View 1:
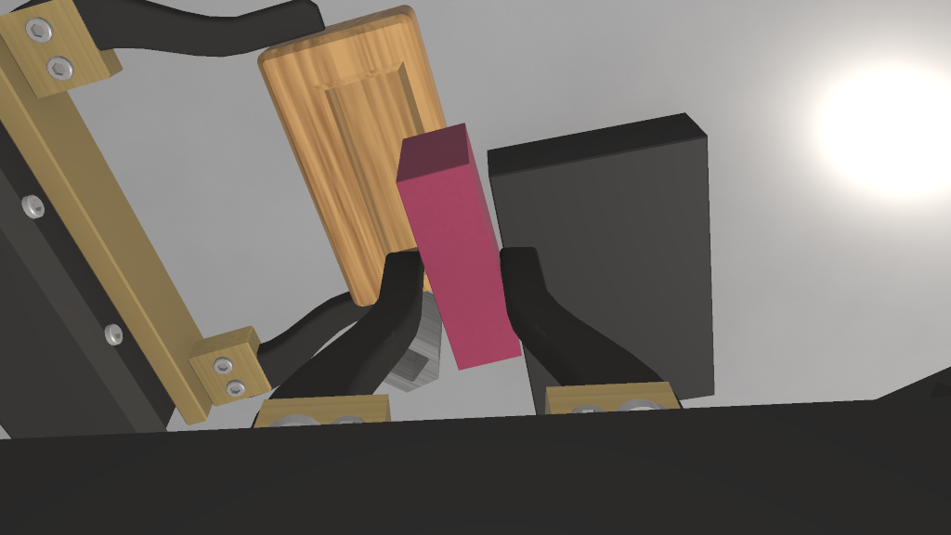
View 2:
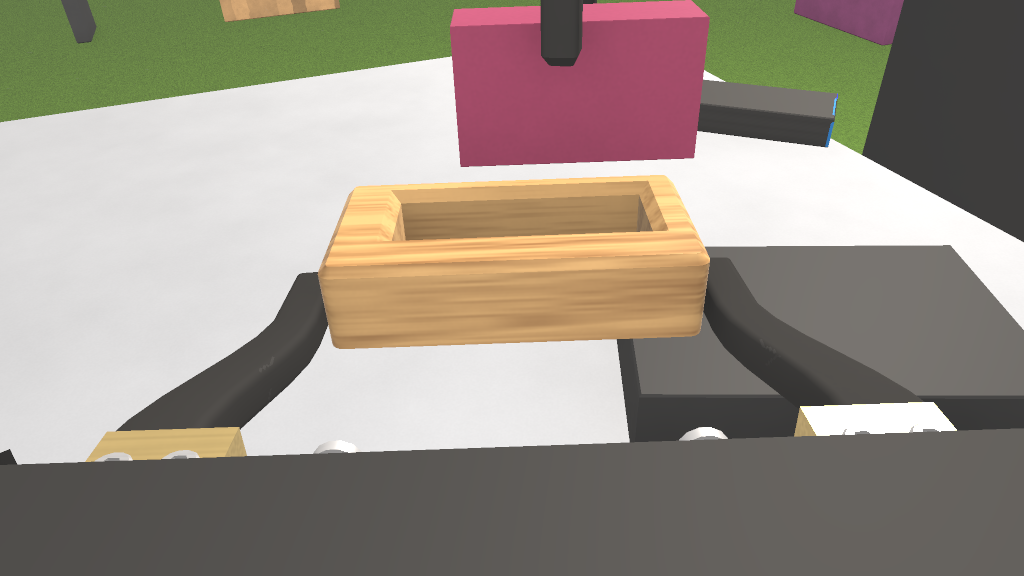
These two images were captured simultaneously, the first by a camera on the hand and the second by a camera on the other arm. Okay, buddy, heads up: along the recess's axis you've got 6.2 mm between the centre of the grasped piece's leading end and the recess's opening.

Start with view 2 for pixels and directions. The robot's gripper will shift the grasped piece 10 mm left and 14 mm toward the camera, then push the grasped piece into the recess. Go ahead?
Yes. It's already straight, so go ahead.

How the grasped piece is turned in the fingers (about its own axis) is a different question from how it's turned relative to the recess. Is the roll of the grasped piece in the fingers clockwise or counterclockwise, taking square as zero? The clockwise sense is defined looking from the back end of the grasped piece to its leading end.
counterclockwise

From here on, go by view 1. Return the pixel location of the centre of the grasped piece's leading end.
[460, 221]

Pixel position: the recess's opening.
[393, 182]

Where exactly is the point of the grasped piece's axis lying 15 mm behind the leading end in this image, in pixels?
[462, 251]

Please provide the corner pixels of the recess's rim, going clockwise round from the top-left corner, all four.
[322, 92], [397, 72], [454, 260], [389, 276]

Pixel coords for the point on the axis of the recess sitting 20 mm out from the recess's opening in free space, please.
[386, 217]

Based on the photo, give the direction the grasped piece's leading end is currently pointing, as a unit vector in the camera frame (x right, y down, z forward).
[-0.05, -0.48, 0.88]

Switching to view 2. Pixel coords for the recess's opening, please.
[520, 209]

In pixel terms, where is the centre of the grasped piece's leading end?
[573, 149]

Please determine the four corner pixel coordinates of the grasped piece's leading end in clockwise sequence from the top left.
[463, 140], [678, 132], [694, 158], [460, 167]

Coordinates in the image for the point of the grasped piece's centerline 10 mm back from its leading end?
[574, 99]

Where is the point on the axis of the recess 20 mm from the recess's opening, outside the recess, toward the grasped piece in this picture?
[517, 104]

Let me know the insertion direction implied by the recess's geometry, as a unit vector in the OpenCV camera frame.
[0.03, 0.84, 0.54]

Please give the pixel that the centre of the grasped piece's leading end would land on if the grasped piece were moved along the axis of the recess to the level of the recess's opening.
[573, 177]

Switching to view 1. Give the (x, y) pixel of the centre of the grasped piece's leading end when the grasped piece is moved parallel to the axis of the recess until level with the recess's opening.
[459, 210]
